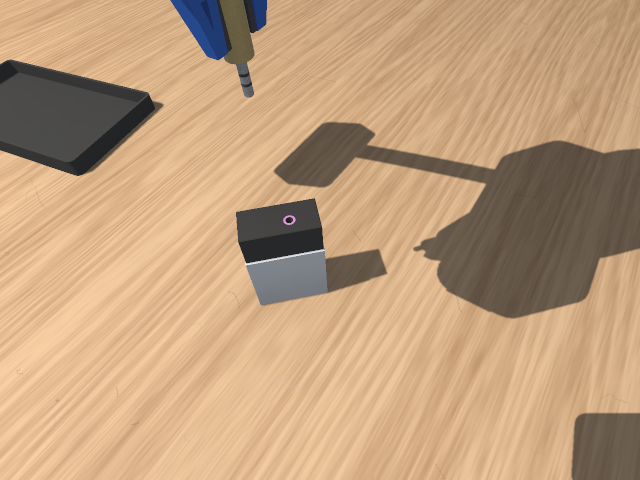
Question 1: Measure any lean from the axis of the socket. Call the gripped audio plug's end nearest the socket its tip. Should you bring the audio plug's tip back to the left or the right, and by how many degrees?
The left, 2°
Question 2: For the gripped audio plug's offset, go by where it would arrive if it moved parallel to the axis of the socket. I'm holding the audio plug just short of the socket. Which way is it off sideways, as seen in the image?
Left.
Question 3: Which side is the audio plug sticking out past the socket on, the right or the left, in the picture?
left
